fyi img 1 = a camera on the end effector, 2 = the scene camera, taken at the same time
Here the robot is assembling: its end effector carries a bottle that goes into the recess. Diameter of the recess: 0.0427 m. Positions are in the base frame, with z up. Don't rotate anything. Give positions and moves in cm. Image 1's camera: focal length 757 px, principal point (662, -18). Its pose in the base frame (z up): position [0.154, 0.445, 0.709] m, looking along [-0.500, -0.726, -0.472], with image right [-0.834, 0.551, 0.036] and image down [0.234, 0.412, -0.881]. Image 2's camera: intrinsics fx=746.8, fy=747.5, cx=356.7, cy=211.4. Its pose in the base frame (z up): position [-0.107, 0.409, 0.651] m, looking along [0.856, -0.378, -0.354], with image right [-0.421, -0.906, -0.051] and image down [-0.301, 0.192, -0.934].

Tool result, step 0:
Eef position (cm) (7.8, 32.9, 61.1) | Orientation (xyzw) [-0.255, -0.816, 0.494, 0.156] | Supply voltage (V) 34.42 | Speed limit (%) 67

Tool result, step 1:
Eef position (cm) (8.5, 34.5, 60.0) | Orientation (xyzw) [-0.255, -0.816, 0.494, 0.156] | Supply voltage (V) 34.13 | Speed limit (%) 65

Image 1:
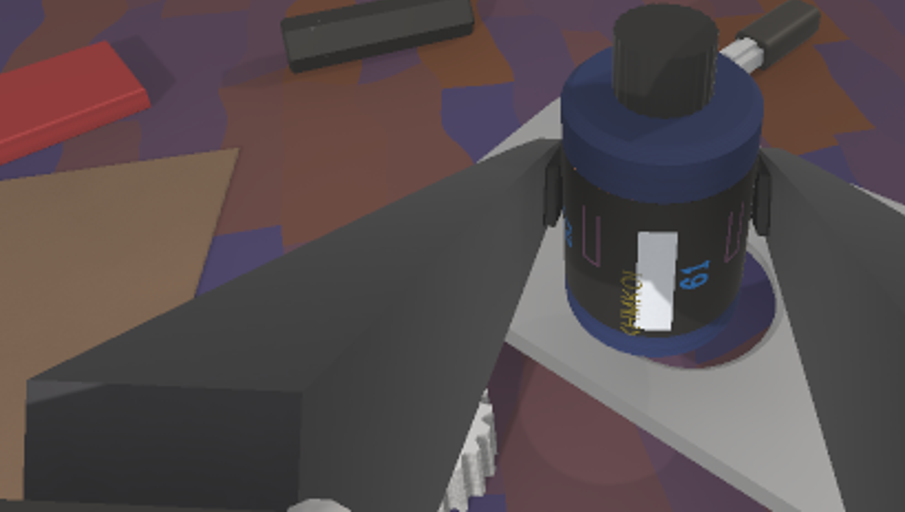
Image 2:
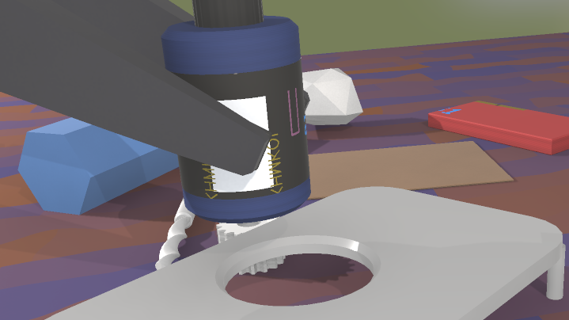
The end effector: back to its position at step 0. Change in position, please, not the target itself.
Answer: (-0.7, -1.6, 1.1)

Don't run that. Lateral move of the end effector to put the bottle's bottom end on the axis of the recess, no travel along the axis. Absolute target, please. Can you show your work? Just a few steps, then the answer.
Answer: Now at (8.5, 34.5, 60.0)
Move by (-1.6, -0.8, 0.0)
x: 8.5 - 1.6 = 6.9
y: 34.5 - 0.8 = 33.7
z: 60.0 + 0.0 = 60.0
Final answer: (6.9, 33.7, 60.0)

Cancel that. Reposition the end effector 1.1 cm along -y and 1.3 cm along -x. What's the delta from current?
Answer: (-1.3, -1.1, 0.0)
